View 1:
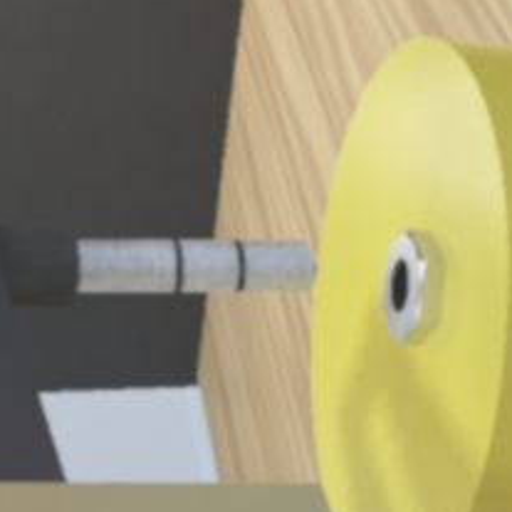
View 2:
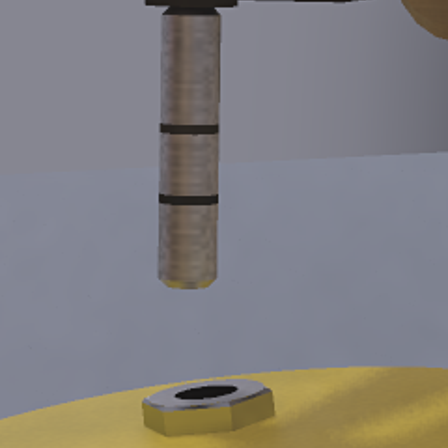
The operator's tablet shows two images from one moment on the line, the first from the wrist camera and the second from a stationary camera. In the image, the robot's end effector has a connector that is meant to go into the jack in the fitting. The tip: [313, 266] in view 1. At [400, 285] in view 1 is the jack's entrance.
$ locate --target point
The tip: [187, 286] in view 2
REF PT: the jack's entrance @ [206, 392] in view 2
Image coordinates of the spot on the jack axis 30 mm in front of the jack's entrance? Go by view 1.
[158, 254]
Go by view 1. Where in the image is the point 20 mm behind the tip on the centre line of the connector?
[150, 266]
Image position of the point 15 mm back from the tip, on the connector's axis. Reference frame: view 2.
[189, 146]
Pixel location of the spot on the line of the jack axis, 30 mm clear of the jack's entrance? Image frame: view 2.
[173, 114]
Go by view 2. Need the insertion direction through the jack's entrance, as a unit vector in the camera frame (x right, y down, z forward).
[0.11, 0.99, 0.09]
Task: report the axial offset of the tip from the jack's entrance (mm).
11.3
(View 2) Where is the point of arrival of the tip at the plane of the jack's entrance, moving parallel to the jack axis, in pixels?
[199, 390]
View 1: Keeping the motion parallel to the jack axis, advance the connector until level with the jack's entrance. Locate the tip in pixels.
[406, 278]
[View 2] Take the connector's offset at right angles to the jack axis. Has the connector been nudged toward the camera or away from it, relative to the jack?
Away from it
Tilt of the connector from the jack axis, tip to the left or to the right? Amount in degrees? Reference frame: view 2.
8° left
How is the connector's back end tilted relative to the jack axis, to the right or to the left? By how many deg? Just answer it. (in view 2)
8° right
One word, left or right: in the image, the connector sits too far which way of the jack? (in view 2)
left
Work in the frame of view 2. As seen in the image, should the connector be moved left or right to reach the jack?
Right
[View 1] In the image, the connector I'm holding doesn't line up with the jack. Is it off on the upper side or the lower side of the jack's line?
upper
